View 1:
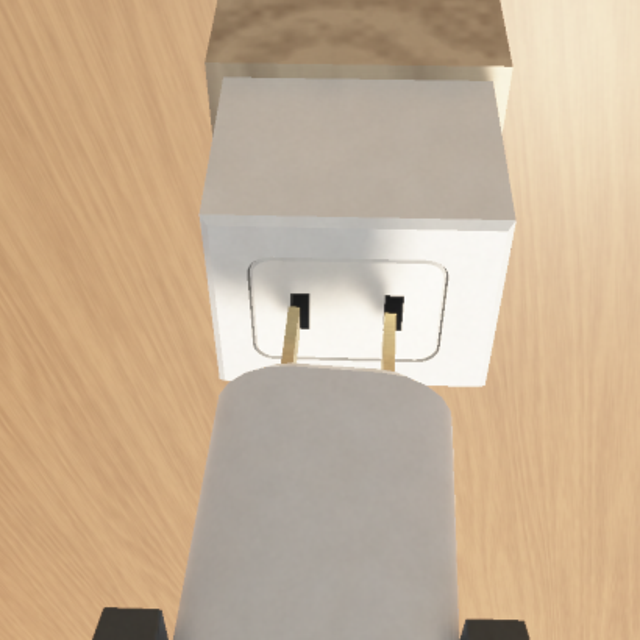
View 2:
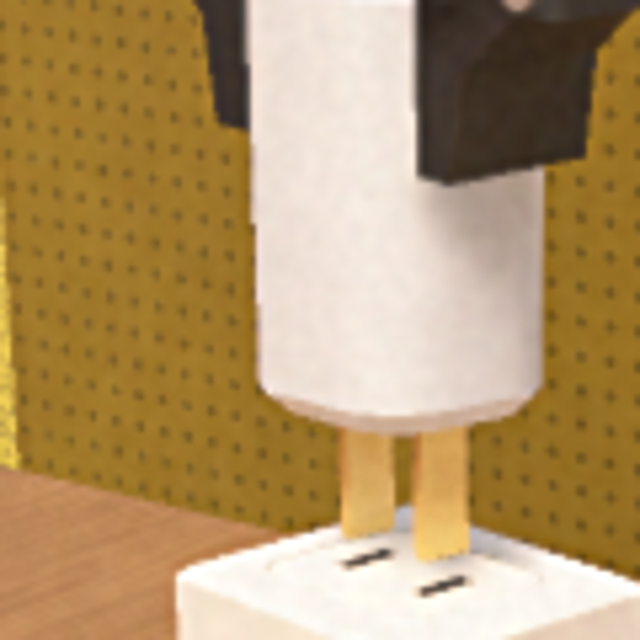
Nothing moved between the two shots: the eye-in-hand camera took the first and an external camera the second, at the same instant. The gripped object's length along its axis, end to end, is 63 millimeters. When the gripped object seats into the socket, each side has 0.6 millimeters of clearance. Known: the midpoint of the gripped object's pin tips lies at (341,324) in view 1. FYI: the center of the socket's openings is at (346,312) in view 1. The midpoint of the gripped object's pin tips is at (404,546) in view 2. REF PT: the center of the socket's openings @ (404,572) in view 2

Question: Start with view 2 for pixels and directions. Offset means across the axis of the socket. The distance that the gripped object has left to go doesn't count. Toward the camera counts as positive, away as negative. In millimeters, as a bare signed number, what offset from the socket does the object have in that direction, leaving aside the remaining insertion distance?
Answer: -1
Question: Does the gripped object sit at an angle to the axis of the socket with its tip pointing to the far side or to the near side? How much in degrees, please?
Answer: near side, 3°
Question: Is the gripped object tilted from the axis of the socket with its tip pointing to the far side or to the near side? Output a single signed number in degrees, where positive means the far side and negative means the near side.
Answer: -3
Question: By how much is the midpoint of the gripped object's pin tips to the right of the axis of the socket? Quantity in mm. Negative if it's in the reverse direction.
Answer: 0
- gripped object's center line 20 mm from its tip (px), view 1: (331,449)
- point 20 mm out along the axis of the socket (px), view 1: (344,438)
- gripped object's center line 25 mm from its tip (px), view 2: (399,322)
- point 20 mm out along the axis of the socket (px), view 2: (400,396)
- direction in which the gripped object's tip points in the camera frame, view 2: [0.00, 0.95, 0.31]
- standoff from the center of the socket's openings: 3 mm
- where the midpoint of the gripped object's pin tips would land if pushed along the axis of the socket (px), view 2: (405,569)
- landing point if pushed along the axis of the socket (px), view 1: (341,309)
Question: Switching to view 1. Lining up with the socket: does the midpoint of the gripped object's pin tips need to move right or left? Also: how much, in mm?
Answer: right, 1 mm
